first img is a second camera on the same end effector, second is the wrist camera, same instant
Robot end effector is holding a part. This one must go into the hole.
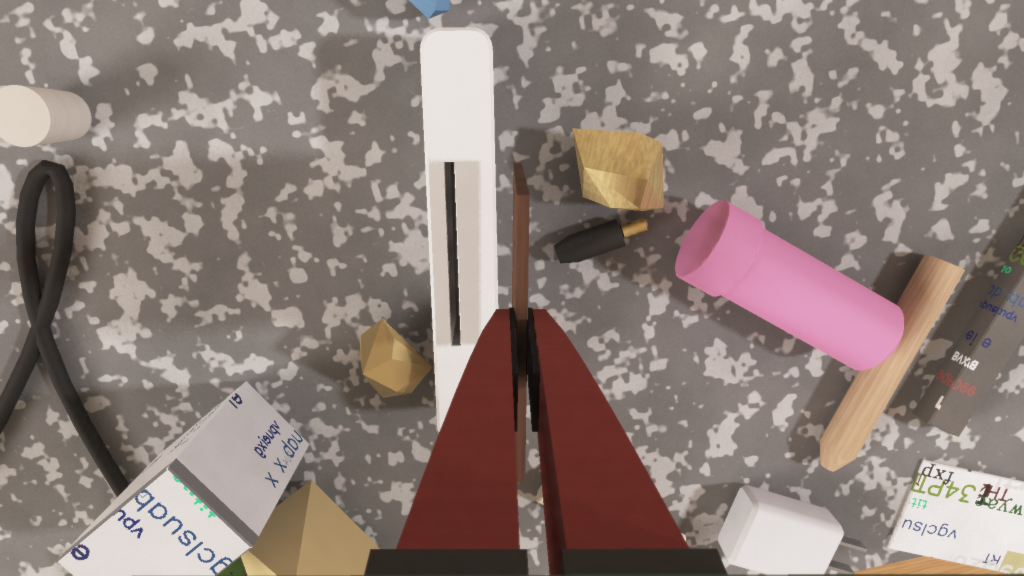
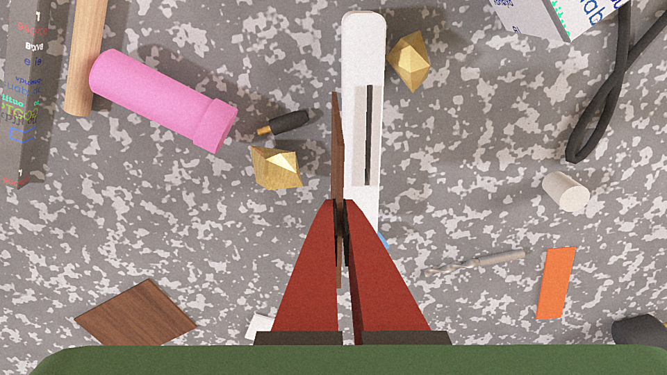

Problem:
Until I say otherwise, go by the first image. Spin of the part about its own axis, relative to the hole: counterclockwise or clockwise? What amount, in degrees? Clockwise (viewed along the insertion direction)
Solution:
clockwise, 1.5°
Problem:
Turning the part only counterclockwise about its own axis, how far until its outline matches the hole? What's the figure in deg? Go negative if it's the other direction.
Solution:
+1.5
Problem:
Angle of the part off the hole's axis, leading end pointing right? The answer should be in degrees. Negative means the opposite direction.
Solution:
+1.0
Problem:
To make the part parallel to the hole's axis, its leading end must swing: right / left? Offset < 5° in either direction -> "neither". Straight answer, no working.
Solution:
neither
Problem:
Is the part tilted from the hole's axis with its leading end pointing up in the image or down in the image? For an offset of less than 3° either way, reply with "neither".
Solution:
neither
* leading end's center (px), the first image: (516, 260)
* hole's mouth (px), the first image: (452, 256)
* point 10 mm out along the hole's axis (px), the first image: (451, 262)
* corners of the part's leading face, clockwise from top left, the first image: (513, 163), (521, 163), (519, 351), (511, 351)
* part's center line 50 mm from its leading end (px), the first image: (518, 298)
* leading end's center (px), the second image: (333, 146)
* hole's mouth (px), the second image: (368, 138)
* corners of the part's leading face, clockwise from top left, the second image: (331, 91), (336, 91), (334, 194), (330, 194)
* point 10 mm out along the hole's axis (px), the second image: (369, 143)
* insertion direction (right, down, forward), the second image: [-0.01, -0.44, 0.90]
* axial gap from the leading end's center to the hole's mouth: 11.4 mm
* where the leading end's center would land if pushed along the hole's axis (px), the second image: (333, 139)
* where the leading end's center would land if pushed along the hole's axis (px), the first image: (515, 253)
